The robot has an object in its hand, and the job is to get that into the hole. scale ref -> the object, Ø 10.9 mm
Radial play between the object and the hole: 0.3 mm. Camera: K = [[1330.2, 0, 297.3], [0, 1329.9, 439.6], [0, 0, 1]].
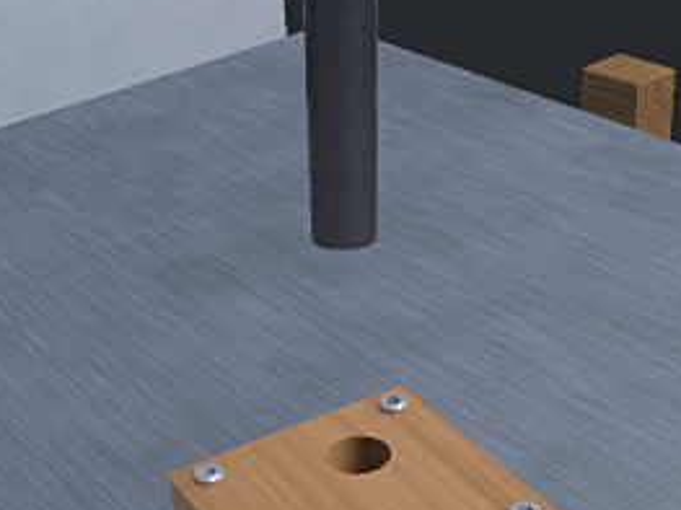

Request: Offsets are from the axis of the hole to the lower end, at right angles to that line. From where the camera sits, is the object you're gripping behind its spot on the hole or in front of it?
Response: Behind
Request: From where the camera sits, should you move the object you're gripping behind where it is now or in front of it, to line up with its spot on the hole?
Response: In front
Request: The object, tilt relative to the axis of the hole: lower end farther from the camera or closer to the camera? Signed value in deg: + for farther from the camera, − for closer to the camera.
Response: -3.7
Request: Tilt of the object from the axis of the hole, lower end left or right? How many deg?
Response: 2.9 degrees left
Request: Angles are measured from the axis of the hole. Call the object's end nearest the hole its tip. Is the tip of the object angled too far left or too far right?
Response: Too far left
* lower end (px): [344, 236]
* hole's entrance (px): [358, 454]
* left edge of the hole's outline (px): [325, 457]
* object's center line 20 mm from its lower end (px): [342, 114]
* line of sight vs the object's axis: 67.4 degrees
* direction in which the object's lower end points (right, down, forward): [0.03, 0.85, 0.52]
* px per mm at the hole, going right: 5.7
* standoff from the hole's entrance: 41 mm
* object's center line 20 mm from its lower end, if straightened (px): [335, 117]
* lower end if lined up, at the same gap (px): [343, 242]
